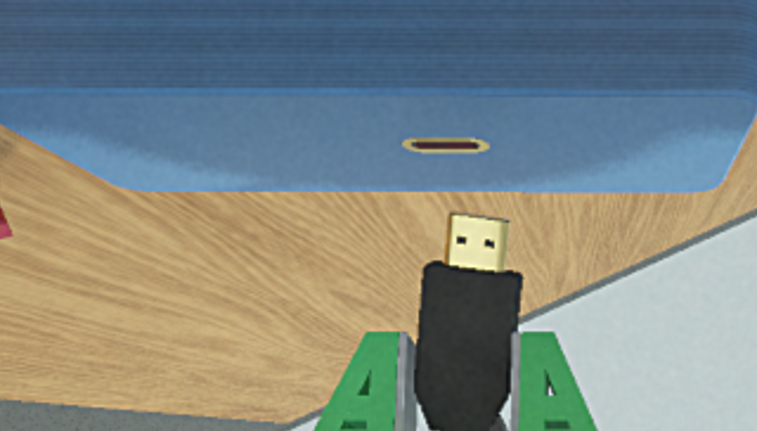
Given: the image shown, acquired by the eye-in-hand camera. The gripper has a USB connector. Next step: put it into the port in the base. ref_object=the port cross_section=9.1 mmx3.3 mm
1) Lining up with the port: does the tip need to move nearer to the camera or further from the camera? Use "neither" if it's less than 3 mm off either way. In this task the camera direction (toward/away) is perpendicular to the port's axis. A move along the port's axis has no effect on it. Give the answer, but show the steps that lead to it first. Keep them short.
Tip at [479, 215], port at [445, 145]
Gap along the axis ≈ 8.6 mm
Pushed straight in, it lands at [479, 151]
Its miss has a component of 5.1 px further from the camera
Scale that way ≈ 2.51 px/mm
Offset = 5.1 / 2.51 = 2.0 mm
=> neither
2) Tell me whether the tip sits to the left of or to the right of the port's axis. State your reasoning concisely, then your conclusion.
Tip at [479, 215], port at [445, 145]
Gap along the axis ≈ 8.6 mm
Pushed straight in, it lands at [479, 151]
Its miss has a component of 34.2 px to the right
Scale that way ≈ 7.7 px/mm
Offset = 34.2 / 7.7 = 4.4 mm
=> right
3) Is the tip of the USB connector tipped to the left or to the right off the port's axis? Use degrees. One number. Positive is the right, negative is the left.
4
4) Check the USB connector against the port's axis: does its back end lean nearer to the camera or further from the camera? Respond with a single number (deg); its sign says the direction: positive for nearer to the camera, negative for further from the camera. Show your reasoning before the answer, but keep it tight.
If it were straight, the USB connector would be seen about 76° from end-on
It's seen about 95° from end-on
Its back end leans 95 - 76 = 19° further from the camera, so its tip points nearer to the camera
=> -19
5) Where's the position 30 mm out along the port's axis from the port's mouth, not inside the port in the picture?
[443, 375]
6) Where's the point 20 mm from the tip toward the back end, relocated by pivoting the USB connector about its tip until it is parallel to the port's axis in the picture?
[477, 366]
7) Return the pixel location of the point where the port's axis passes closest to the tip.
[444, 210]
